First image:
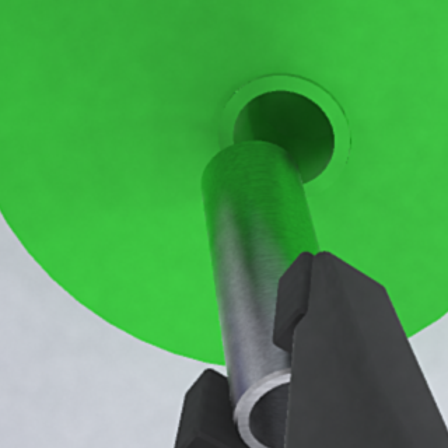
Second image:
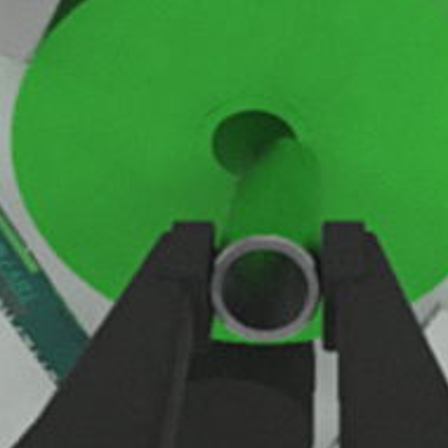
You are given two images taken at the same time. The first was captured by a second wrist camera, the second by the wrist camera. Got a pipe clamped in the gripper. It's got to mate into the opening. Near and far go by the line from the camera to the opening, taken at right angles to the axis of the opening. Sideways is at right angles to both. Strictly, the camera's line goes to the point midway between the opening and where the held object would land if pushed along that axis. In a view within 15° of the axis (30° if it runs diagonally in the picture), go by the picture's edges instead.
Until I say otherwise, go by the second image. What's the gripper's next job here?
Swing the pipe's back end 2° to the right and 21° further from the camera, pivoting on its tip. Shift the pipe 5.8 mm to the left. Then guide it straight in.
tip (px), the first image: (250, 182)
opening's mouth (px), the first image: (283, 139)
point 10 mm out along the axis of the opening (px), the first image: (273, 160)
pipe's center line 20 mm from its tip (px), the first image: (265, 255)
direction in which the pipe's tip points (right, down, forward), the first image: [-0.18, -0.54, 0.82]
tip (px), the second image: (281, 178)
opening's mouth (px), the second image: (254, 145)
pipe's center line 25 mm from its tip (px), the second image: (274, 221)
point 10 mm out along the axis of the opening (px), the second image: (252, 175)
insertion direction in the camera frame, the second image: [-0.01, -0.55, 0.84]
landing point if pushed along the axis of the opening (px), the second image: (282, 148)
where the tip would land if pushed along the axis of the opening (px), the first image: (261, 160)
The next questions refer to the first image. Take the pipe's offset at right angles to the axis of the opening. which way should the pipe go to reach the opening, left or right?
right
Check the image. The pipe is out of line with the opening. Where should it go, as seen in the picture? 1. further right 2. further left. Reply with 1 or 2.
1
